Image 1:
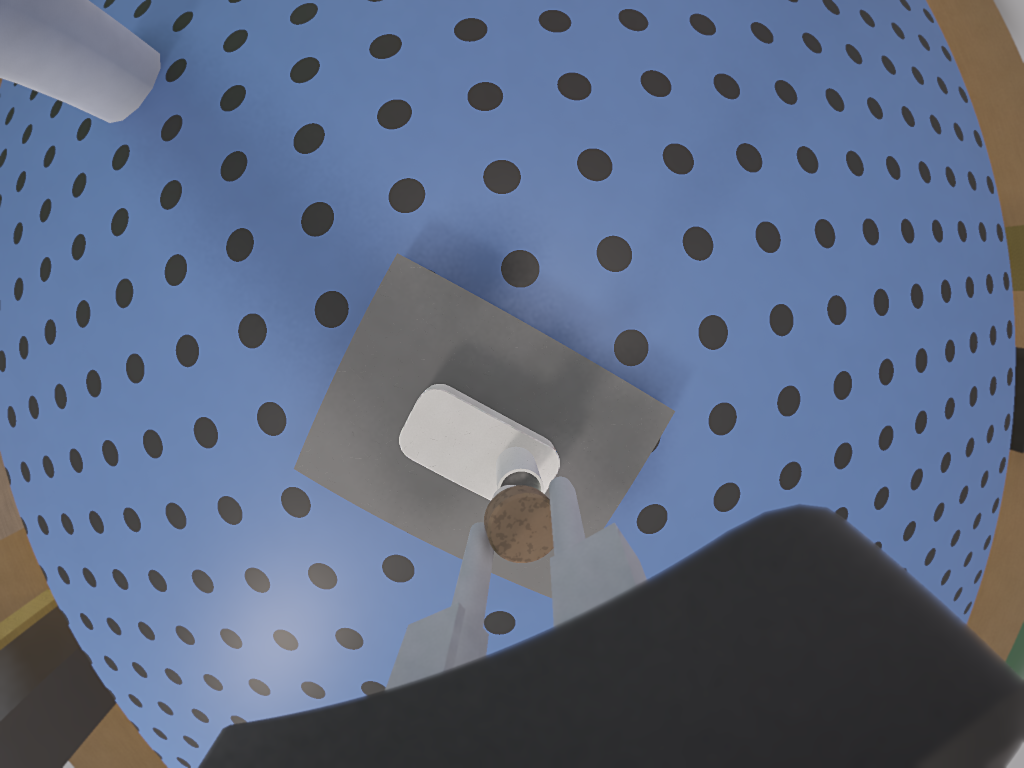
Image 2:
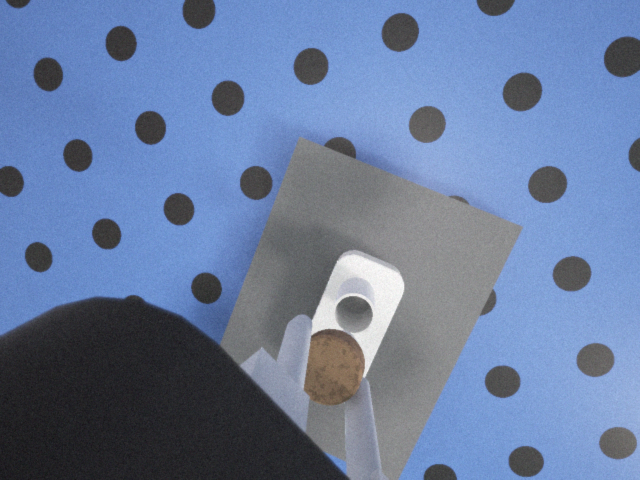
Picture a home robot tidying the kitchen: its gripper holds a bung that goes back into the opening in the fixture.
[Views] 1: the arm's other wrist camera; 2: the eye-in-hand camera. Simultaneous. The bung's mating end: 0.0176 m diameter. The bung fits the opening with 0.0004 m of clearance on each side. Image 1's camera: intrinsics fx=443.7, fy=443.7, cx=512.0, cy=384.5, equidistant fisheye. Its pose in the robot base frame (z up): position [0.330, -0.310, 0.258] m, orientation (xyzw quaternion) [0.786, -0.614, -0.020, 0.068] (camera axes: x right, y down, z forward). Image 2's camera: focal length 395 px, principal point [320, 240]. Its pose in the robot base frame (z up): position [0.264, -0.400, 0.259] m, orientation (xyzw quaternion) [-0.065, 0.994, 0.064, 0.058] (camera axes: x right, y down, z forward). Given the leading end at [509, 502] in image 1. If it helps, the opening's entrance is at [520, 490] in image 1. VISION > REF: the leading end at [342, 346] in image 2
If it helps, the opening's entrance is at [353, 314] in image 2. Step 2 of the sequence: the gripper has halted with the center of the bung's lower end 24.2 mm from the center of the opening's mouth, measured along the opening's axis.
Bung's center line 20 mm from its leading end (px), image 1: [519, 518]
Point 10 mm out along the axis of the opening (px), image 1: [522, 499]
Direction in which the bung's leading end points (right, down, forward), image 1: [-0.17, -0.04, 0.98]
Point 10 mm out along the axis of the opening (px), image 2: [352, 321]
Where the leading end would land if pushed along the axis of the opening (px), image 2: [345, 327]
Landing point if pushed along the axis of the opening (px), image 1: [506, 481]

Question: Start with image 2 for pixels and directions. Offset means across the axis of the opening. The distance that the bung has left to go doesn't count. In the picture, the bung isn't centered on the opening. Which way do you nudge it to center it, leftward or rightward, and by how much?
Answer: Rightward, 3.0 mm

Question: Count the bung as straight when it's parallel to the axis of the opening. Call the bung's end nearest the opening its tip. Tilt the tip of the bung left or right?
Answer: Left

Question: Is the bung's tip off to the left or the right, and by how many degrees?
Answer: The right, 7°

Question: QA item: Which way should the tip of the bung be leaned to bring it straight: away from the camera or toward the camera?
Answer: The tip should be leaned 5° toward the camera.

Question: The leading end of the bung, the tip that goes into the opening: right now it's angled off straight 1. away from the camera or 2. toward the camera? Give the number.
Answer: 1

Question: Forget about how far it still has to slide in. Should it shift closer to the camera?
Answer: Yes

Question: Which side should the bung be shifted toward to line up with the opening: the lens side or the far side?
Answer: the lens side
